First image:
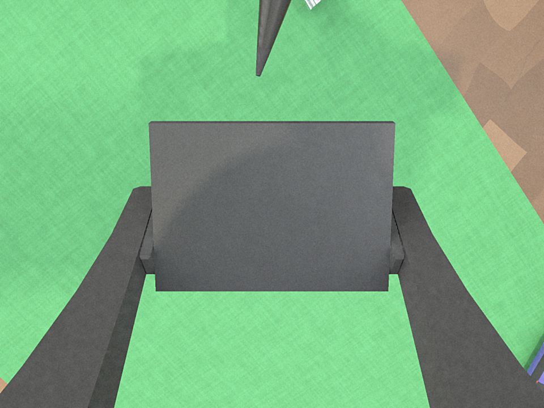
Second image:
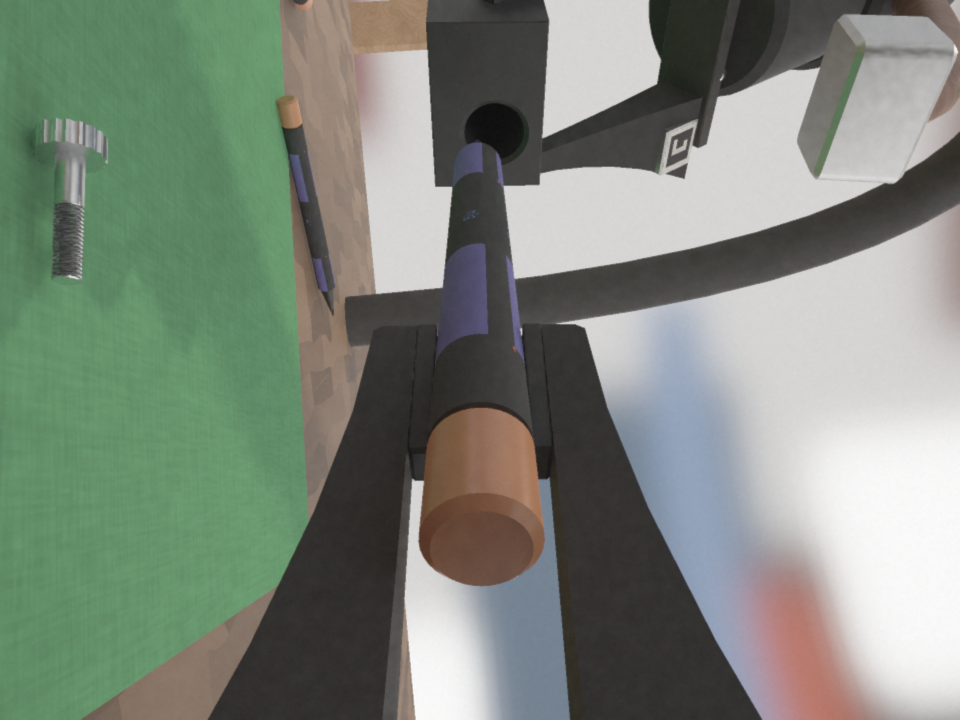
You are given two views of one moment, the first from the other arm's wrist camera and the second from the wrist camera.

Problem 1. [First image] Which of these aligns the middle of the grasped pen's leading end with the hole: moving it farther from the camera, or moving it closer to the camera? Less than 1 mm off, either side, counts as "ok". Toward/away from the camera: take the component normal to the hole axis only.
Closer

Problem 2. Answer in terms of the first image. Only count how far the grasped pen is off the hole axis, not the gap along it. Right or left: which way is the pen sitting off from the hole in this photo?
right

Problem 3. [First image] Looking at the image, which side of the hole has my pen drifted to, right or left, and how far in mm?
Right, 3.6 mm

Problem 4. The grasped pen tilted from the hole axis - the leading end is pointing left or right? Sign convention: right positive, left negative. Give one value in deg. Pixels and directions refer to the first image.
-13

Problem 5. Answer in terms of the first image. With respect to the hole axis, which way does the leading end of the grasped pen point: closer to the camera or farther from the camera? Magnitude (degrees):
0°

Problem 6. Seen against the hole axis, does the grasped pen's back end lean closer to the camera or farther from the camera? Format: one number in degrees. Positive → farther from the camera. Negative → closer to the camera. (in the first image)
0
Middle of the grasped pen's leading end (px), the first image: [258, 75]
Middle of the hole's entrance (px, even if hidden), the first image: [241, 125]
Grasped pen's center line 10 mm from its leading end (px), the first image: [268, 28]
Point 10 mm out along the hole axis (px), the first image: [241, 76]
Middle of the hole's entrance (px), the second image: [494, 134]
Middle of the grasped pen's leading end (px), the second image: [477, 141]
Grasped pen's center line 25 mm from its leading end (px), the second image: [477, 169]
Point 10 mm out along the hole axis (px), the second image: [495, 152]
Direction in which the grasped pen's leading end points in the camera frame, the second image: [-0.01, -0.51, 0.86]
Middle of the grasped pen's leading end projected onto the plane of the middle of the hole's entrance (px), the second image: [476, 122]
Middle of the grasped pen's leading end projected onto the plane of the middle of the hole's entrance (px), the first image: [258, 126]

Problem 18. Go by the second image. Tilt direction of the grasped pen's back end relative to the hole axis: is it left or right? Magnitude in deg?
0°
